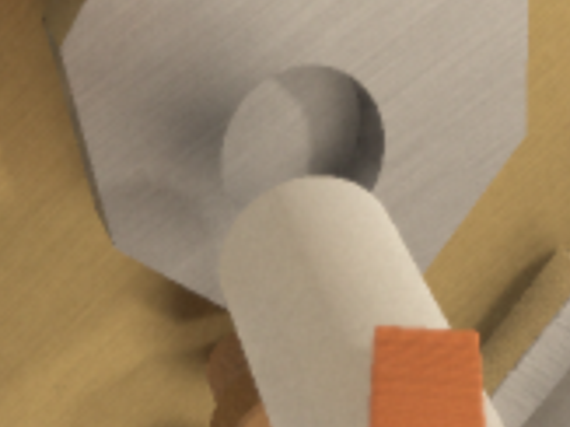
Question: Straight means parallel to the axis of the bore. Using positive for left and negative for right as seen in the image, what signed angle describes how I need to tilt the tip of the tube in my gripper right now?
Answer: 5°
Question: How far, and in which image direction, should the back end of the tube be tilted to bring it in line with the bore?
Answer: 5° to the right
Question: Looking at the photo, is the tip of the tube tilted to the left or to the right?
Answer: To the right.
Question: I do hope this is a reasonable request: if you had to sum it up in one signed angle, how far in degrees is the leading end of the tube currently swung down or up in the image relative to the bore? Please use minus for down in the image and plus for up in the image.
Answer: +4°
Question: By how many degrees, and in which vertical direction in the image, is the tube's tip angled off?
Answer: 4° up
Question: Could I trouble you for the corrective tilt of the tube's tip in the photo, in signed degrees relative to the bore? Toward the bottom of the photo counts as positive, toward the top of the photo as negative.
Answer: +4°
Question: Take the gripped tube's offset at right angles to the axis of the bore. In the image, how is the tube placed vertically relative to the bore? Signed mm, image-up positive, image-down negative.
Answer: -5.3 mm
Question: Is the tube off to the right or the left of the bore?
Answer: It's off to the left.
